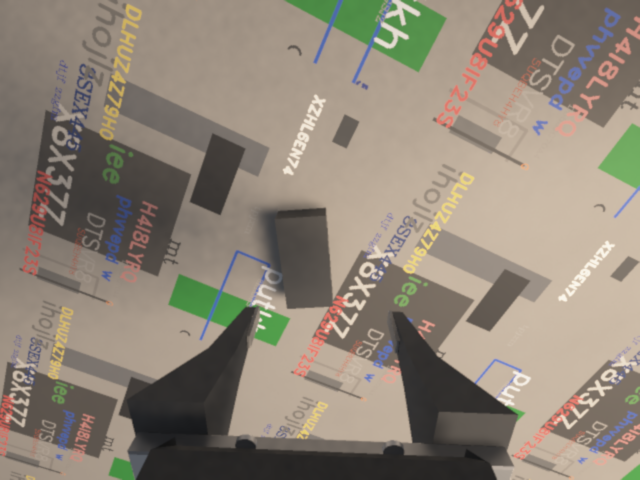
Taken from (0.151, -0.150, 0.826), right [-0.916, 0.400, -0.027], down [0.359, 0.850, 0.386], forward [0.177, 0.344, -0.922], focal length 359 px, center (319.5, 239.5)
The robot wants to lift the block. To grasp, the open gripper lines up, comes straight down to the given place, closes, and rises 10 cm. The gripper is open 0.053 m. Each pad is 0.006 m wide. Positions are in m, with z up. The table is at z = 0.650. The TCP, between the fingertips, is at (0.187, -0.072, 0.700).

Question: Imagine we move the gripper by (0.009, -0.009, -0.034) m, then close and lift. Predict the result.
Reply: The fingers miss it, and close on air.

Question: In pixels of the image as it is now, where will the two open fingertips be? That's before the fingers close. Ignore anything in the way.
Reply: (248, 264) and (354, 268)
